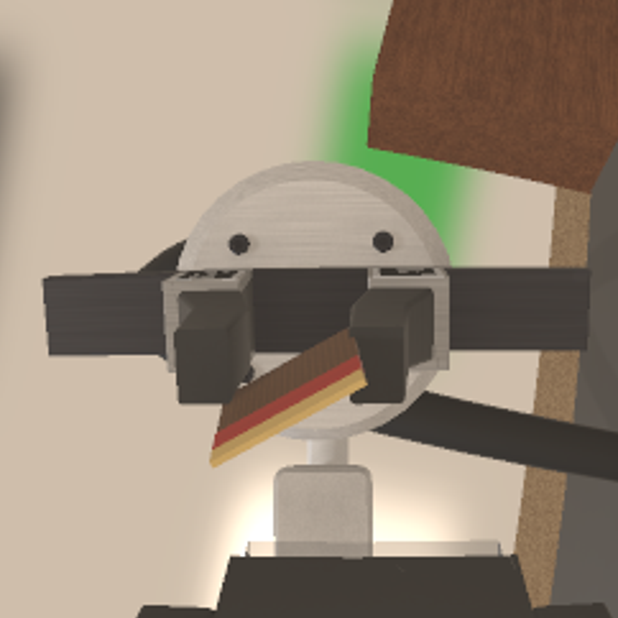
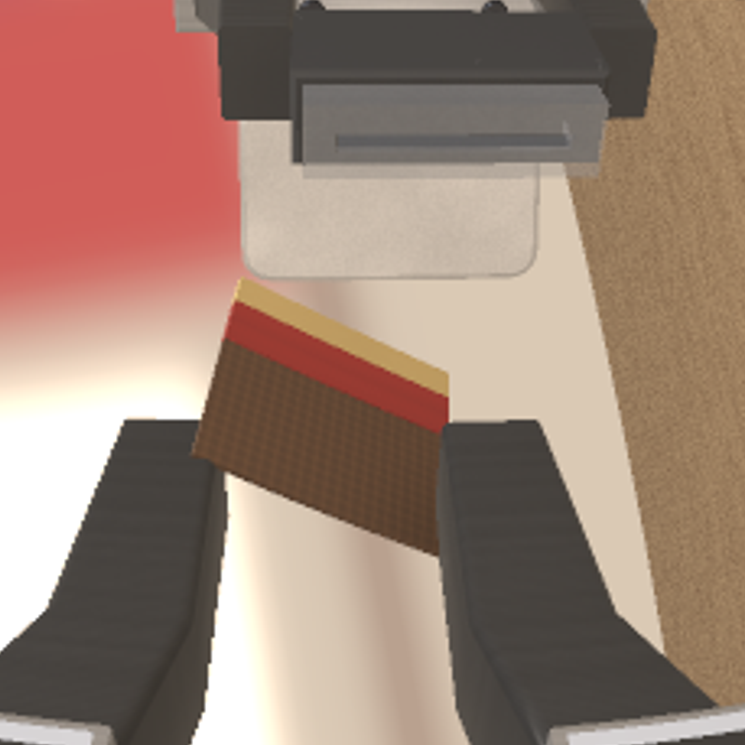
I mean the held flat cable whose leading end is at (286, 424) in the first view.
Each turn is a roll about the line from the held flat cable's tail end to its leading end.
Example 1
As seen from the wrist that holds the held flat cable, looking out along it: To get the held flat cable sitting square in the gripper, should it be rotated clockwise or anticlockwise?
Anticlockwise
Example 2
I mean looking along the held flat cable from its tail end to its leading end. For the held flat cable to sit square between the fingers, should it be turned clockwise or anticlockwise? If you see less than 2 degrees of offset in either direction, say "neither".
Anticlockwise
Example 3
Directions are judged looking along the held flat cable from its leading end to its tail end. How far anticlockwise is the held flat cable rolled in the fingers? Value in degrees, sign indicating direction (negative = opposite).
28
